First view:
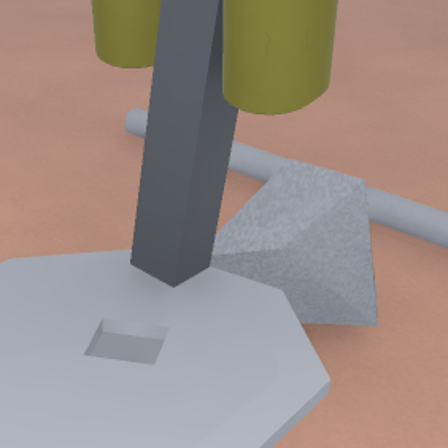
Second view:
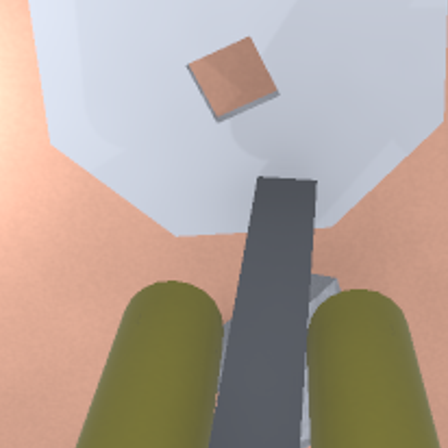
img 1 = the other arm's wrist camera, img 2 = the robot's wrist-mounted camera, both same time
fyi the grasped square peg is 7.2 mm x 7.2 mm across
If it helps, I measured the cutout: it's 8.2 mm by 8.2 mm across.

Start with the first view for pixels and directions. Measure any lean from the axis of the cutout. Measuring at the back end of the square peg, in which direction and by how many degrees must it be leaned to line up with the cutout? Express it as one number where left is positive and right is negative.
+5.4°
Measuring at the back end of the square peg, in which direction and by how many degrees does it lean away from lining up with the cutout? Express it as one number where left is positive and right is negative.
-5.4°
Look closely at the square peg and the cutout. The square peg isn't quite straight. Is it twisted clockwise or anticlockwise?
clockwise
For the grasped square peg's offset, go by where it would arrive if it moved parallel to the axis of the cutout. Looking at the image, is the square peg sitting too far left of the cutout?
No
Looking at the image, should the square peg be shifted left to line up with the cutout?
Yes
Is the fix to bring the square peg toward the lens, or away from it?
Toward the lens, 16 mm.
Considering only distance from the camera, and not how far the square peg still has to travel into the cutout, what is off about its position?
It is too far from the camera
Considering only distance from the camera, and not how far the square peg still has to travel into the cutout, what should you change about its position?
Move it closer to the camera
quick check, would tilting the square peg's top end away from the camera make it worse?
no
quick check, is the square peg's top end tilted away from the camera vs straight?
no
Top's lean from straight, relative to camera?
3.8° toward the camera.
